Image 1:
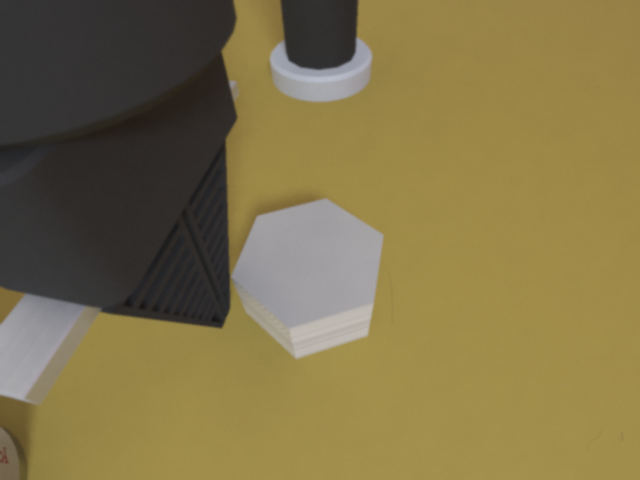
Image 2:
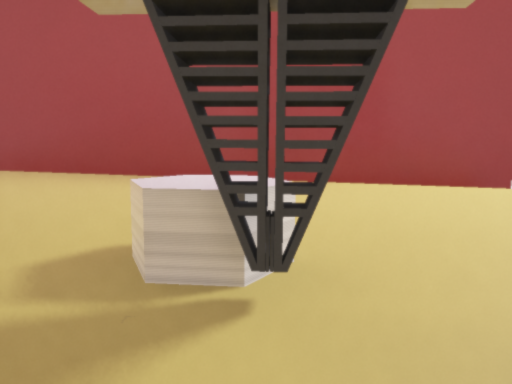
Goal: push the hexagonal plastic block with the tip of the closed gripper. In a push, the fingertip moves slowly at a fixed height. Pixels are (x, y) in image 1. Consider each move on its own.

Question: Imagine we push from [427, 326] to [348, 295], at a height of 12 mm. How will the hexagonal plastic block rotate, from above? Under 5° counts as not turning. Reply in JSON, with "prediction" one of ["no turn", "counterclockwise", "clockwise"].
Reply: {"prediction": "no turn"}

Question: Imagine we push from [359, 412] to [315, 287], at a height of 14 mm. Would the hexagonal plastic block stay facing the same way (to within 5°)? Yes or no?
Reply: Yes

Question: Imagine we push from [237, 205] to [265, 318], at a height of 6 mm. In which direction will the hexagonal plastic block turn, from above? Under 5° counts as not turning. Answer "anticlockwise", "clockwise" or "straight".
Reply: anticlockwise

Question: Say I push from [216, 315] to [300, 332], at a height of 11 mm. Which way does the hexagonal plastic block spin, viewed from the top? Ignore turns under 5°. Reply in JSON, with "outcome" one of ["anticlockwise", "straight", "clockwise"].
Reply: {"outcome": "anticlockwise"}

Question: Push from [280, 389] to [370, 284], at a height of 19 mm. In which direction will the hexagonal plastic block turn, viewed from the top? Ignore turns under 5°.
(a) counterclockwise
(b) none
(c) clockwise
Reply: a

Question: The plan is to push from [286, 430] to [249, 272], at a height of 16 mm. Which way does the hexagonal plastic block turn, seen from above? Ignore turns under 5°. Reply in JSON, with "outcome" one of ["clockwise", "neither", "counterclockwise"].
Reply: {"outcome": "clockwise"}

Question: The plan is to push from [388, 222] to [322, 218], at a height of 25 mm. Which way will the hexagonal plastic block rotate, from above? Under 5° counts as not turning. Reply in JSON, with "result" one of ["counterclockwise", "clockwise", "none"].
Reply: {"result": "counterclockwise"}
